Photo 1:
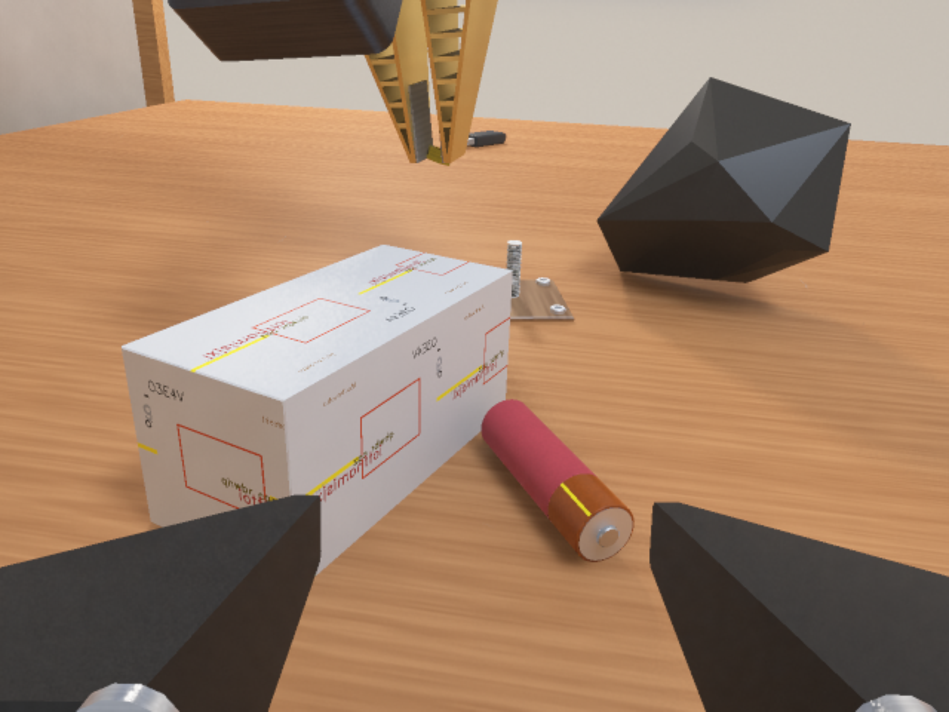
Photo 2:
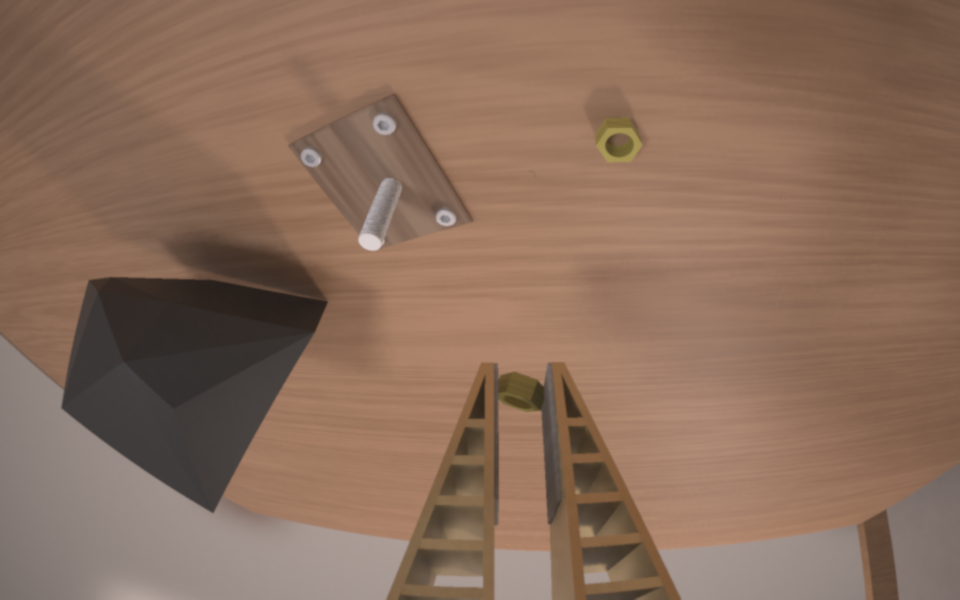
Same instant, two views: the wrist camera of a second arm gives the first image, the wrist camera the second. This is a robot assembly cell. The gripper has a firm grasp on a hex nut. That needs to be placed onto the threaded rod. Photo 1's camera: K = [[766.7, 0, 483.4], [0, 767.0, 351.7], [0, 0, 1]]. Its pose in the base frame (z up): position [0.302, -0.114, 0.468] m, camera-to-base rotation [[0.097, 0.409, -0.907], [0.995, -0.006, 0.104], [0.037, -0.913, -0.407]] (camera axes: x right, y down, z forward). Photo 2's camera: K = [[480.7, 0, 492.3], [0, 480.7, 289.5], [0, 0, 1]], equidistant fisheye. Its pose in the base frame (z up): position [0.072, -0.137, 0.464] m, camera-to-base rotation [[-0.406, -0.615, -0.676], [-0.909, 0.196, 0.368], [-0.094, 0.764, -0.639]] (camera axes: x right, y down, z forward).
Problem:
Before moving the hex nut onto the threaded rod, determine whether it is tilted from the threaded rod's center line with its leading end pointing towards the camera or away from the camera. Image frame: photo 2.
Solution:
Towards
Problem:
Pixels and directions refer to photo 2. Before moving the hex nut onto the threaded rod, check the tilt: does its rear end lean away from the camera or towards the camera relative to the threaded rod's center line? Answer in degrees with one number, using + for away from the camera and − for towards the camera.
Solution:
12
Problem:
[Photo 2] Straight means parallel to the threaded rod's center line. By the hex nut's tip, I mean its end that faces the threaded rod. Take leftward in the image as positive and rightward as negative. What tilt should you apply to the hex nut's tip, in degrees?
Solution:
13°
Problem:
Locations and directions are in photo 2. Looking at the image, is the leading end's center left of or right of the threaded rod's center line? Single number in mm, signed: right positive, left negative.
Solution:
41.3
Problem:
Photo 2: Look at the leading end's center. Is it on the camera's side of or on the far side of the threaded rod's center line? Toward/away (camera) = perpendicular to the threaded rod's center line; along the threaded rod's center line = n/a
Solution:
Far side
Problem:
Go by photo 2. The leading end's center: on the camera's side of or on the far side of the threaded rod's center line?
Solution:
Far side
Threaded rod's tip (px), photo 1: [514, 242]
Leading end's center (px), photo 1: [437, 161]
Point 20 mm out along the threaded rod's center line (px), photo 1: [517, 190]
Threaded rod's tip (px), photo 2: [369, 242]
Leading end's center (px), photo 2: [524, 382]
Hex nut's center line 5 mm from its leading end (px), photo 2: [516, 402]
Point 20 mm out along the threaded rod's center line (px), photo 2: [346, 308]
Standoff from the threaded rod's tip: 24.9 mm
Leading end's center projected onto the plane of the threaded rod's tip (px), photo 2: [529, 296]
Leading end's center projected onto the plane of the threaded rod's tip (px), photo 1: [436, 221]
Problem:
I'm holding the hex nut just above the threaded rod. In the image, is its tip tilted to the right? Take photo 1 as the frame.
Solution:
No
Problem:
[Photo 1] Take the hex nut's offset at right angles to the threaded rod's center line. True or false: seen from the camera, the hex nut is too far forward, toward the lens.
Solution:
False
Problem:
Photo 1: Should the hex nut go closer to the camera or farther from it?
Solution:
Closer
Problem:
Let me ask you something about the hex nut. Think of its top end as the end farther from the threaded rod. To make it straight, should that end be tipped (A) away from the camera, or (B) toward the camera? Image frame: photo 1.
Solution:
B
